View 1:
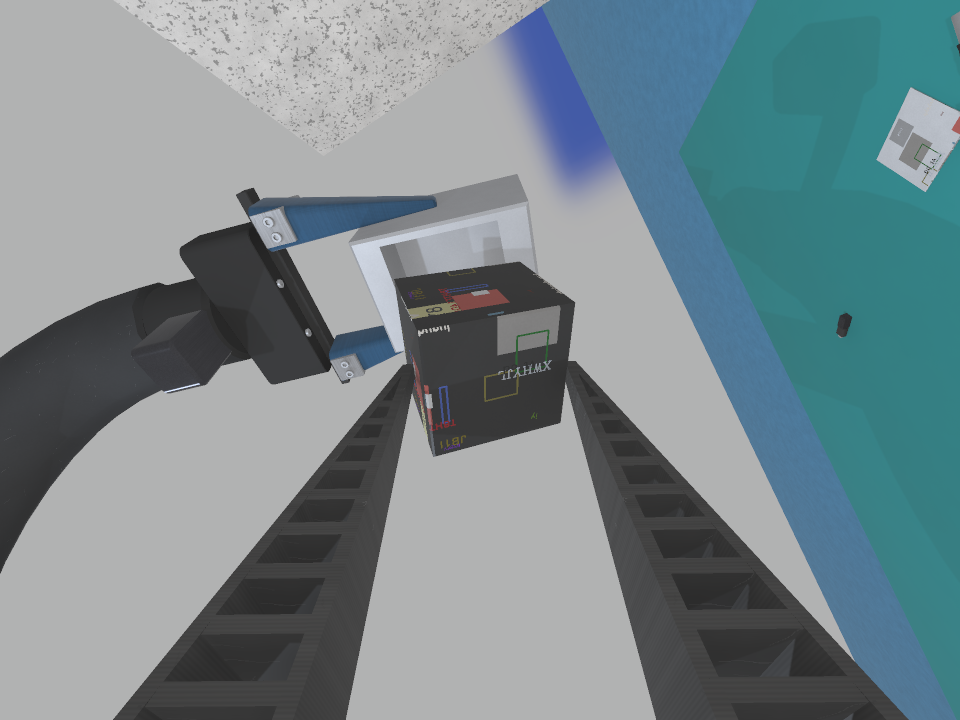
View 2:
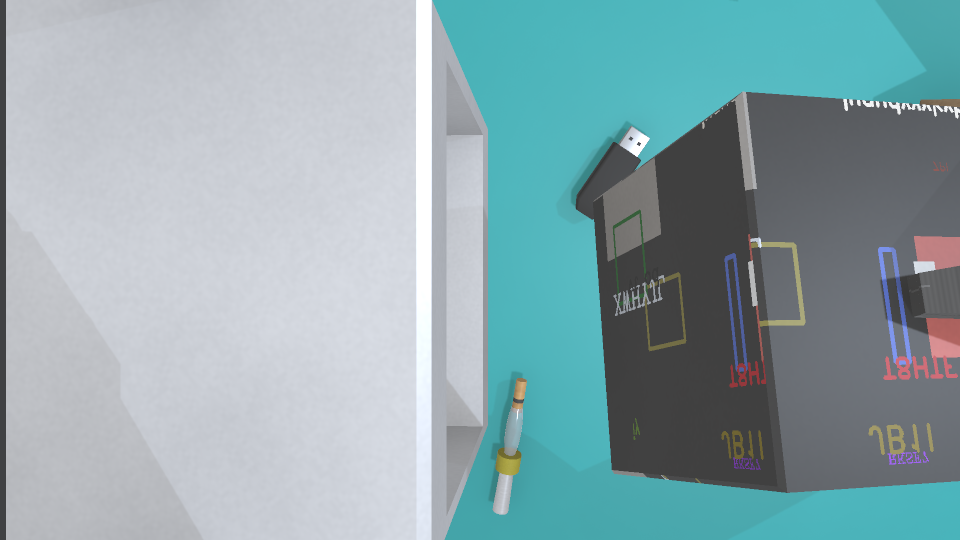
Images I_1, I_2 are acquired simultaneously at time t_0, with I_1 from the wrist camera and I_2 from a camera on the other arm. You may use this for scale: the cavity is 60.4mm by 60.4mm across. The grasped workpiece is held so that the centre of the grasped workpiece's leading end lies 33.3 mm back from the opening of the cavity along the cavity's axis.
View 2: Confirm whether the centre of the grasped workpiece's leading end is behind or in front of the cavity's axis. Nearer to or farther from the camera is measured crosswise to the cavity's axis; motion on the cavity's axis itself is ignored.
Behind
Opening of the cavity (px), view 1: (452, 288)
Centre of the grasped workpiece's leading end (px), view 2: (664, 312)
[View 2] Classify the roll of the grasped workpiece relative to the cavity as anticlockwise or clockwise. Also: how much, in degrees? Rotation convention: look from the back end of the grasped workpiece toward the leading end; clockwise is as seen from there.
Clockwise, 11.6 deg
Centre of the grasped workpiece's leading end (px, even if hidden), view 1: (462, 327)
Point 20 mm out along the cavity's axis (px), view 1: (450, 306)
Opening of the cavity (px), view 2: (468, 283)
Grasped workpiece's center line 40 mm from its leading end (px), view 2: (861, 311)
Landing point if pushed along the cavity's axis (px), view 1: (464, 295)
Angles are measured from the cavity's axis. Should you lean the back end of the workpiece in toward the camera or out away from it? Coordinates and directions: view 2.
toward
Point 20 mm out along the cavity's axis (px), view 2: (587, 283)
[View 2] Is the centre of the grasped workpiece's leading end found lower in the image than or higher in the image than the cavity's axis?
Lower
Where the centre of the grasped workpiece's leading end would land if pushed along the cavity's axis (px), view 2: (471, 311)
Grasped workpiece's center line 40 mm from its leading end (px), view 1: (491, 371)
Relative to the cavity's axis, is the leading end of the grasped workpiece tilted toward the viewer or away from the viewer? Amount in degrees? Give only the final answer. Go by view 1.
Away, 5.9 deg
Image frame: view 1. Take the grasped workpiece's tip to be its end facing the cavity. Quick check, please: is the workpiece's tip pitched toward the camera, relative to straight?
No
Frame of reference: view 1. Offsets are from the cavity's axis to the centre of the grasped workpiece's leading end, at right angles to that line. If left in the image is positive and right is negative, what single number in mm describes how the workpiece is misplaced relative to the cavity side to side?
-6.4 mm
